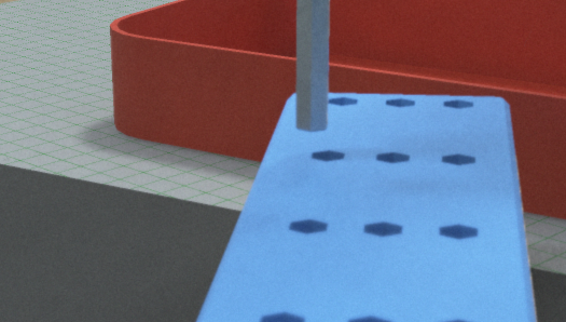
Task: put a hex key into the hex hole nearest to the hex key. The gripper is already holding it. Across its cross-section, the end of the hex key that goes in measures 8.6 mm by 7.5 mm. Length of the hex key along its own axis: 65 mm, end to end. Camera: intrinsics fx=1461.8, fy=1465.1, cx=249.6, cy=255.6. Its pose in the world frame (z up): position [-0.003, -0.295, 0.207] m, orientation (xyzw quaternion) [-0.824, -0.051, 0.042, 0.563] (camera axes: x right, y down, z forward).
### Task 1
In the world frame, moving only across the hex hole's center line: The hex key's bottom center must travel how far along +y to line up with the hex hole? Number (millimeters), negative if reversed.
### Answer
-0.6
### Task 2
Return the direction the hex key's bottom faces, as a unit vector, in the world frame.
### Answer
[-0.01, 0.00, -1.00]
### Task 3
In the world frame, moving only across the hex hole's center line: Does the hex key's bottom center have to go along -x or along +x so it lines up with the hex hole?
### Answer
+x
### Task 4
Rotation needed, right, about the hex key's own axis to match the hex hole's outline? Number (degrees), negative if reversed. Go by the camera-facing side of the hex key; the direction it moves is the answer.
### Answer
-1
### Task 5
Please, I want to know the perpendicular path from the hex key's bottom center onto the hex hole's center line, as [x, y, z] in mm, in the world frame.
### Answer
[4.0, -0.6, 0.0]
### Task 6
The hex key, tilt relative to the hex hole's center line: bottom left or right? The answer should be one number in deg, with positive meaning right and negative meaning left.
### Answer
0
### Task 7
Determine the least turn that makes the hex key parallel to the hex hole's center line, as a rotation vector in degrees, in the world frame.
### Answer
[0, 0, 0]
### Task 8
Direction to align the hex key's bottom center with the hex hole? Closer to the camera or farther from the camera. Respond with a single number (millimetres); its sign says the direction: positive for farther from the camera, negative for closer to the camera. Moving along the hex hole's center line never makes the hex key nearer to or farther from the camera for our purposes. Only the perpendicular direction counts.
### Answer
-0.9
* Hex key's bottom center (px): x=311, y=127
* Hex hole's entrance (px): x=327, y=155
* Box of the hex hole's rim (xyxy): [310, 150, 344, 161]
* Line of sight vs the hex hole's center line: 73 degrees
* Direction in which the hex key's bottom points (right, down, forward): [0.00, 0.93, 0.36]
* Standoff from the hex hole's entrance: 6.8 mm
